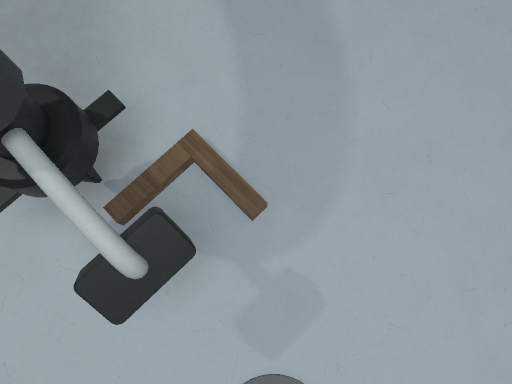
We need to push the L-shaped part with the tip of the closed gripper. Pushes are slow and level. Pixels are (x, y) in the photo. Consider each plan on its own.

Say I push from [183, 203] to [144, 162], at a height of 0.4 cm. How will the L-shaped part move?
It slides, and turns clockwise by about 20° (seen from above).

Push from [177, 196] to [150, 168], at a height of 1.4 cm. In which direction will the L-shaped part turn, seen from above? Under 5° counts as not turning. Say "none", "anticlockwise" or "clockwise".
clockwise

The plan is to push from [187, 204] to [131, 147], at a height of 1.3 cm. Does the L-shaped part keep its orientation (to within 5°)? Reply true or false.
false
